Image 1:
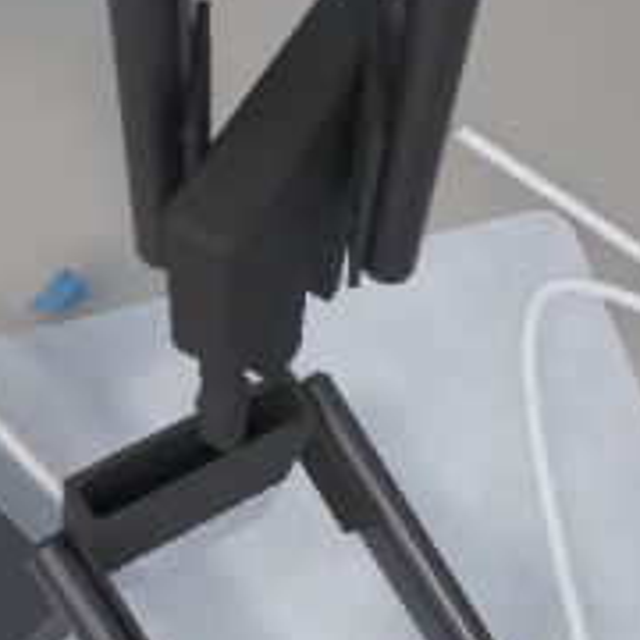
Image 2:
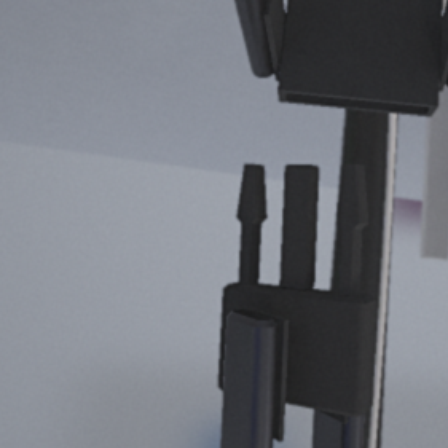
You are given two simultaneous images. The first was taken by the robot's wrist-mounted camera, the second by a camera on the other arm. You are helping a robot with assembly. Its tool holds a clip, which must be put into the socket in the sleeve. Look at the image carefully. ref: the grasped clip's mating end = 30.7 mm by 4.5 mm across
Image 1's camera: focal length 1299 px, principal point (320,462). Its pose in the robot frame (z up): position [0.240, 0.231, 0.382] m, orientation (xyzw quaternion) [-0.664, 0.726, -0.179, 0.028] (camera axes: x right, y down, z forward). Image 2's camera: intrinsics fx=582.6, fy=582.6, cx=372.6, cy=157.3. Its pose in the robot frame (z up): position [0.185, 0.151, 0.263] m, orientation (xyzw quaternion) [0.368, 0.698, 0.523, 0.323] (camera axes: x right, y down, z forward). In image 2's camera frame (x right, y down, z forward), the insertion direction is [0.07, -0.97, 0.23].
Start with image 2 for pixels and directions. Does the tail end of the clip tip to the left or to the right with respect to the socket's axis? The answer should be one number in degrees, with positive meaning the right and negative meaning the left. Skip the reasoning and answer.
3

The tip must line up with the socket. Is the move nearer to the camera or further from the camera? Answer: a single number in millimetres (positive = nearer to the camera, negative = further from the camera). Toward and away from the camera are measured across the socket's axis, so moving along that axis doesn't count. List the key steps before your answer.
Image 2: tip at (302,164), socket at (357,104)
Image 1: tip at (272,359), socket at (194,448)
Let g be the gap along the axis, d the offset away from image 2's camera, and s the offset to the right in image 2
s ≈ -10.8 mm
In image 2 it looks 13.9 mm out along the axis: 0.95 g + 0.31 d + 0.01 s = 13.9
In image 1 it looks 6.2 mm across the axis (right is positive): -0.73 d - 0.69 s = 6.2
Solving: g = 14.2 mm, d = 1.7 mm
Final answer: 1.7

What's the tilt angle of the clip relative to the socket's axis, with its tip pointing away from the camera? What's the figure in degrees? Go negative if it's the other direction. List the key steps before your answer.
If it were straight, the clip would be seen about 78° from end-on
It's seen about 87° from end-on
Its tail end leans 87 - 78 = 9° further from the camera, so its tip points nearer to the camera
Final answer: -9

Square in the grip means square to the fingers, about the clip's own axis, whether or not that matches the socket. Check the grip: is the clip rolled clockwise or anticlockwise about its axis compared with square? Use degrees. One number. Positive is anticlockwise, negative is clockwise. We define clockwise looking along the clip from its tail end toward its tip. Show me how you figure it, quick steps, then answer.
Across its tip, its midline runs from (248,164) to (360,164)
Square in the fingers, that would run from (269,166) to (341,162)
So it's rolled about 26° clockwise
Final answer: -26

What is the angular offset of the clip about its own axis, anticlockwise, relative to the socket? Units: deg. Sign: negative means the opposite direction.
29
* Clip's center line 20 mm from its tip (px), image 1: (278,272)
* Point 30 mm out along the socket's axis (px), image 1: (220,360)
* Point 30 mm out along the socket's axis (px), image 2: (347,241)
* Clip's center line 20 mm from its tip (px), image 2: (298,258)
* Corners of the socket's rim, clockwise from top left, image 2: (284,92), (431,107), (425,114), (285,100)
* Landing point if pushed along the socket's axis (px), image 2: (308,101)
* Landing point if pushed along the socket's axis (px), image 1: (256,400)

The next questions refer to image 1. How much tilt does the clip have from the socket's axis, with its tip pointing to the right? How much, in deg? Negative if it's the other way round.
8

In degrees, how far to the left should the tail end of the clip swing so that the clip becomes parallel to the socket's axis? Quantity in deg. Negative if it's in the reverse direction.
-8

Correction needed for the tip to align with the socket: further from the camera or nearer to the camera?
Nearer

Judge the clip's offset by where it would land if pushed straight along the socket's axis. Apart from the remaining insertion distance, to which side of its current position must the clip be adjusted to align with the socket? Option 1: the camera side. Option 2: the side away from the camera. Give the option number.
1

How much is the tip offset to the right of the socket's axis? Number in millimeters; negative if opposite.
5.8

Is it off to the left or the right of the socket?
right
